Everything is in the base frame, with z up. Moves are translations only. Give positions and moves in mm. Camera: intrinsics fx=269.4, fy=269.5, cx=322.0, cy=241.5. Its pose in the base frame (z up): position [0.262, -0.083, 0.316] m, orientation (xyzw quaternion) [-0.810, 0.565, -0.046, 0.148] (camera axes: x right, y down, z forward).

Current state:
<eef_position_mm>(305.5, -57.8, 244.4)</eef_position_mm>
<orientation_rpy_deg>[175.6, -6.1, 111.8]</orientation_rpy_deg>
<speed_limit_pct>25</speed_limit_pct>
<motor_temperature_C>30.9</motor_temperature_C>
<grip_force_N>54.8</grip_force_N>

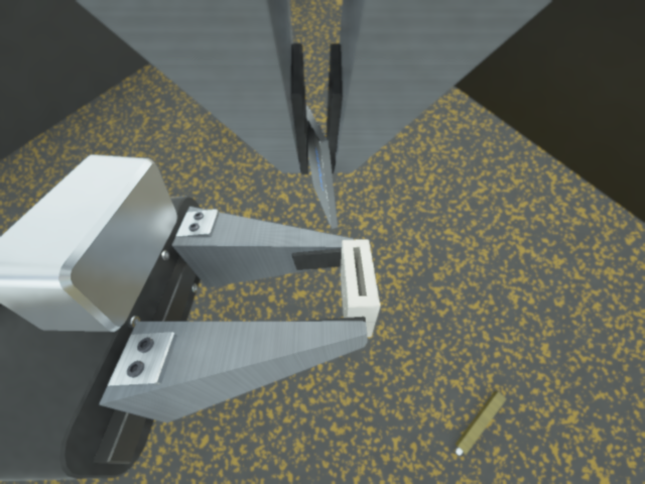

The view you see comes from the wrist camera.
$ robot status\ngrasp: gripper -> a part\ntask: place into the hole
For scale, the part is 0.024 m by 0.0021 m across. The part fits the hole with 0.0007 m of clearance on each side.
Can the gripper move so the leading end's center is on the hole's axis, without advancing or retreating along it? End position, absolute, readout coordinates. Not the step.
(303.1, -74.1, 247.0)
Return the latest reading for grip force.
54.8 N
